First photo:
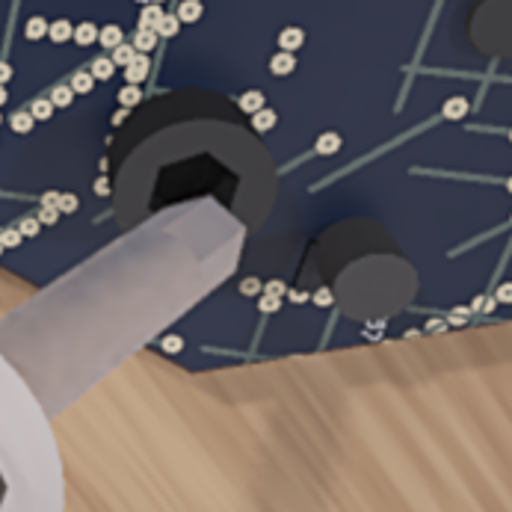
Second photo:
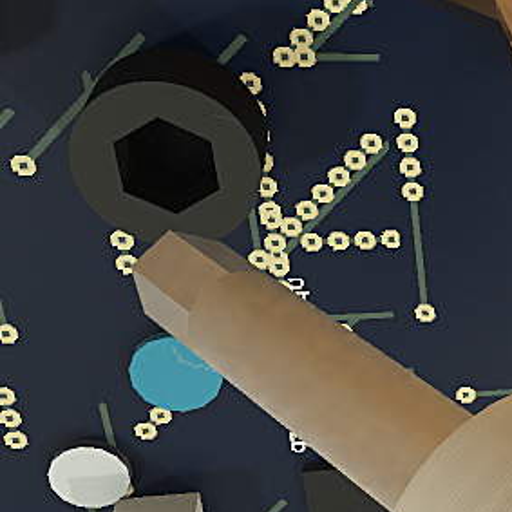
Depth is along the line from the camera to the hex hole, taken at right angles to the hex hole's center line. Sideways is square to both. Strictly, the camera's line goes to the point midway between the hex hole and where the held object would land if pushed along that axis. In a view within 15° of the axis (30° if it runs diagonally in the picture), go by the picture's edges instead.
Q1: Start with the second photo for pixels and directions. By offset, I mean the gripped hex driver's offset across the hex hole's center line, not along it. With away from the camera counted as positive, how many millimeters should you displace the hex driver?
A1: -1 mm
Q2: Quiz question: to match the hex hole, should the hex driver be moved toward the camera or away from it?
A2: Toward it
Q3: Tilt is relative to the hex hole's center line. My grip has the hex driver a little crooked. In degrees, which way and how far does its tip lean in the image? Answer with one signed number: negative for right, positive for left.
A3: 25.4°
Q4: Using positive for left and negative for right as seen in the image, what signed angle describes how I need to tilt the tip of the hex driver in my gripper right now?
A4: -25.4°
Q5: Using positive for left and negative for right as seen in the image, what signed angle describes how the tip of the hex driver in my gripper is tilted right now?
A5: 25.4°
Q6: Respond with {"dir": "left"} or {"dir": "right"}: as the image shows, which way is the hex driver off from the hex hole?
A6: {"dir": "right"}
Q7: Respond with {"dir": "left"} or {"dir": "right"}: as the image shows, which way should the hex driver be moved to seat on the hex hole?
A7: {"dir": "left"}
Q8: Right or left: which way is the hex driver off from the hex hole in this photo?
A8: It's off to the right.
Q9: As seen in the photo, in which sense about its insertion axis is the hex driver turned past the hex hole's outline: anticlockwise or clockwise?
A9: anticlockwise
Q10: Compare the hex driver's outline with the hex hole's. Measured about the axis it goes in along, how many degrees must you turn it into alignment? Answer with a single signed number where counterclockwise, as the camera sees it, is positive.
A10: -4.2 degrees
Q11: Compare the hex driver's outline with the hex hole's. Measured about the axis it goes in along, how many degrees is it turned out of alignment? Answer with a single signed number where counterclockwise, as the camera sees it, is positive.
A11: +4.2 degrees
